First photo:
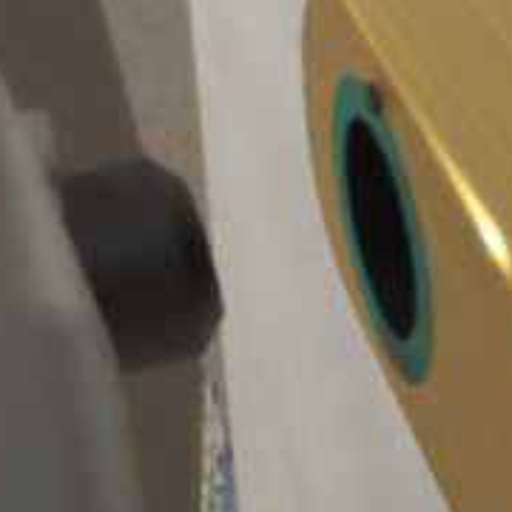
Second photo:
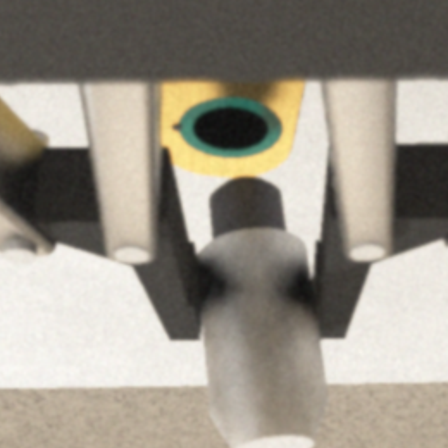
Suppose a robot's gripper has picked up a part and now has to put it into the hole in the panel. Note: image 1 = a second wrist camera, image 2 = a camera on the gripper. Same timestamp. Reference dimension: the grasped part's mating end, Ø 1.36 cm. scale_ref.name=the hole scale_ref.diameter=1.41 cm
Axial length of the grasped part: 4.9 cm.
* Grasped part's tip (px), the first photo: (201, 246)
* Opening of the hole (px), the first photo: (379, 226)
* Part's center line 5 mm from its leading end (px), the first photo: (127, 264)
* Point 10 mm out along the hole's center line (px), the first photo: (220, 249)
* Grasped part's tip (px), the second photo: (244, 189)
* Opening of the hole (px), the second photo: (230, 129)
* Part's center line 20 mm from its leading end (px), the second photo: (255, 286)
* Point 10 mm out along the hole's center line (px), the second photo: (230, 175)
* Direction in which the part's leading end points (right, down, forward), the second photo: [-0.11, -0.90, 0.43]
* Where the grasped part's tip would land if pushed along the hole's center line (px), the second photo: (244, 142)
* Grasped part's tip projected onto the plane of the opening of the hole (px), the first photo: (360, 224)
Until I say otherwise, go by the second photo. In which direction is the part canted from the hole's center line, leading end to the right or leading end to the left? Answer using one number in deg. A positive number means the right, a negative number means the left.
-6
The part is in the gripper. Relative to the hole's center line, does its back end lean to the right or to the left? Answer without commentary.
Right
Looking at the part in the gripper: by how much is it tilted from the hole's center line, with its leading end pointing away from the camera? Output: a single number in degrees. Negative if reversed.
2
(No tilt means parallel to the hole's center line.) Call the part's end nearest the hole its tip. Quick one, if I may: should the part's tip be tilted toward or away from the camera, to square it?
Toward
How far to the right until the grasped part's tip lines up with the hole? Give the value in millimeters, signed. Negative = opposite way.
-2.6
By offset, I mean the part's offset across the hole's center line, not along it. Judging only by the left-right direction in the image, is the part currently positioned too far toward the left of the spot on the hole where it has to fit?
No
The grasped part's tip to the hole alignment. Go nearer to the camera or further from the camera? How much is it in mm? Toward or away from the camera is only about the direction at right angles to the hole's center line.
4.0 mm nearer
